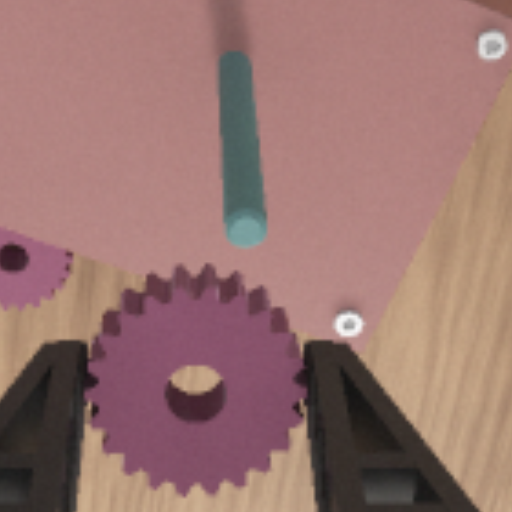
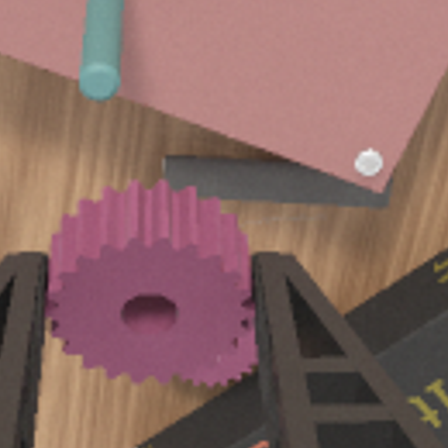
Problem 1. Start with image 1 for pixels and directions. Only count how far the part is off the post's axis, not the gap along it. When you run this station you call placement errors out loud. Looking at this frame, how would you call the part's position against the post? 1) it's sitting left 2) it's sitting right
1
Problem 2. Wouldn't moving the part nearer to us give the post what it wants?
No
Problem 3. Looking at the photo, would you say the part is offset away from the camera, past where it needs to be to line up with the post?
No
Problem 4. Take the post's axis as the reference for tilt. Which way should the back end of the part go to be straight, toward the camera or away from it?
Away from the camera, by 14°.
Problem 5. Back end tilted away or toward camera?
toward
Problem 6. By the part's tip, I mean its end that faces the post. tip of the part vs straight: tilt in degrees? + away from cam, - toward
+14°
